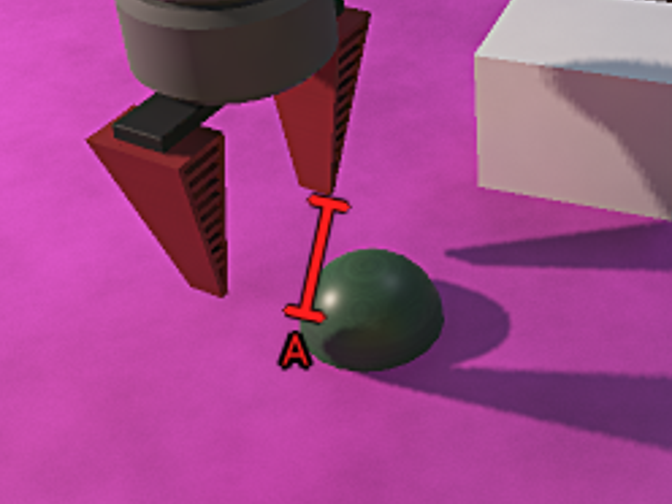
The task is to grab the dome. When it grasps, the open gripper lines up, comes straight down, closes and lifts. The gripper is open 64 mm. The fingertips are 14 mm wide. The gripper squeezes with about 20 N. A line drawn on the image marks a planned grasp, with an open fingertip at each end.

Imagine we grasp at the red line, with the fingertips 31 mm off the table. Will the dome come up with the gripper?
No.
